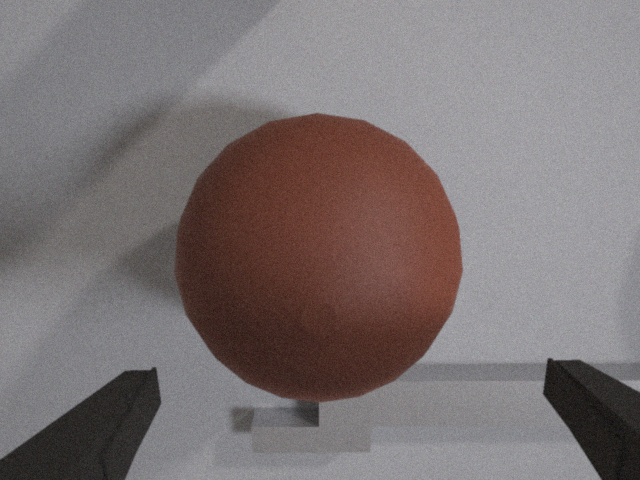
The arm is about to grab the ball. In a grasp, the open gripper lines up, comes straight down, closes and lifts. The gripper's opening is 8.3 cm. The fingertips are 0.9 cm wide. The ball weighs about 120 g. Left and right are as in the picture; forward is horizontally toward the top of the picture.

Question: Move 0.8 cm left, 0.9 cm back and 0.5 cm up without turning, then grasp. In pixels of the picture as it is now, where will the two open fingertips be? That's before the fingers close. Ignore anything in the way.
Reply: (119, 437) and (513, 428)

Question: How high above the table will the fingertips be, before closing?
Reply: 7.3 cm

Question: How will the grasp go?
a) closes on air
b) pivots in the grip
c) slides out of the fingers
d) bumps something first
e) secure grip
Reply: a
